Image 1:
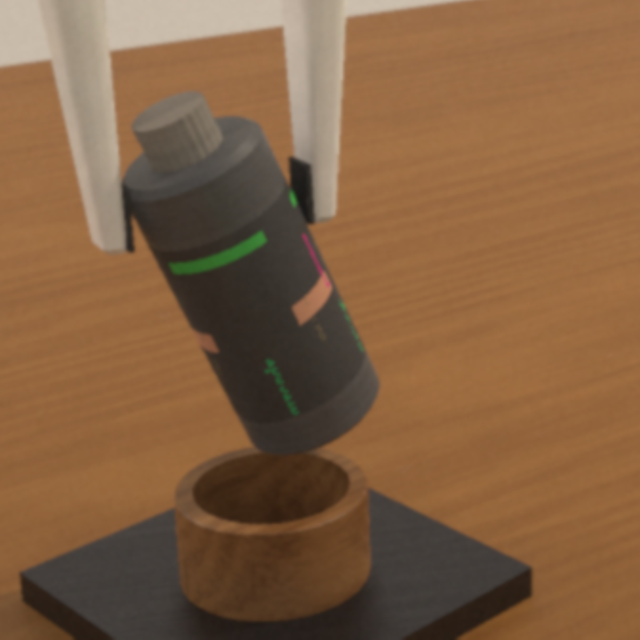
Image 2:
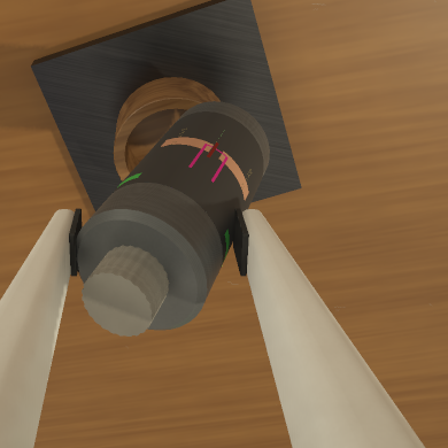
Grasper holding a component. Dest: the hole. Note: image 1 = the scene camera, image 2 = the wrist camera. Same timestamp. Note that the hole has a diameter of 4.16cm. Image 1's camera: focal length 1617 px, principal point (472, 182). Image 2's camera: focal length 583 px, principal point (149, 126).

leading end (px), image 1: (316, 412)
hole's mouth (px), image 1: (271, 486)
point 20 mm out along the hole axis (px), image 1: (268, 417)
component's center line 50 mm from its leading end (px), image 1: (242, 263)
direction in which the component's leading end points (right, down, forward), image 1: [0.34, 0.84, 0.43]
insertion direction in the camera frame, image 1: [0.01, 0.96, 0.29]
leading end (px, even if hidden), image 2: (221, 146)
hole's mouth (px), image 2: (174, 154)
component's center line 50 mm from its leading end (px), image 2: (178, 211)
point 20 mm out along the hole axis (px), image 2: (176, 178)
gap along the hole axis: 13.3 mm
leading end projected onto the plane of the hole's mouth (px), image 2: (217, 131)
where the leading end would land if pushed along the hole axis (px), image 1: (318, 456)

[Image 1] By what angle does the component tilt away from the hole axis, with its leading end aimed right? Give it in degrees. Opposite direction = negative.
20.7

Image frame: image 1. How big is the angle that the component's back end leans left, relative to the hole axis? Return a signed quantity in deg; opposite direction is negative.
20.7

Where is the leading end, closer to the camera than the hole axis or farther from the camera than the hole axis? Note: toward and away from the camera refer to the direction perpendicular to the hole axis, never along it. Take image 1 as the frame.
farther

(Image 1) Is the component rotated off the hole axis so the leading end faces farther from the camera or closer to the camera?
farther

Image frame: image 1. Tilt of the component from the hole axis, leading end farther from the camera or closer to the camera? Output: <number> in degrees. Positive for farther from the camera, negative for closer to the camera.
7.7
